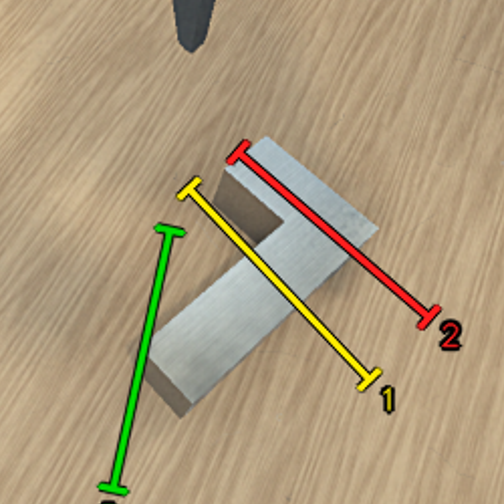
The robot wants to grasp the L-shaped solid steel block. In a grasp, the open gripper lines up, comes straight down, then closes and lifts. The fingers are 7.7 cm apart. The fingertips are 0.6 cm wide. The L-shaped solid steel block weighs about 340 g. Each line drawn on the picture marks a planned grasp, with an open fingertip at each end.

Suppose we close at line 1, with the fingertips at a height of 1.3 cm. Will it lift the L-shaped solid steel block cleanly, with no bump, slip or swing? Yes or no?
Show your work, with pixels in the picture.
Open fingertips: (188, 188) and (369, 379)
Way in: clear.
The fingers overlap it by 0.8 cm from their tips.
Width at the pads: 1.9 cm
Once gripped, the pads press on it head-on.
Weight: about 340 g
Center of mass: (259, 271), 0.6 cm horizontally from the middle of where it's gripped
The pads can hold that.
Answer: Yes
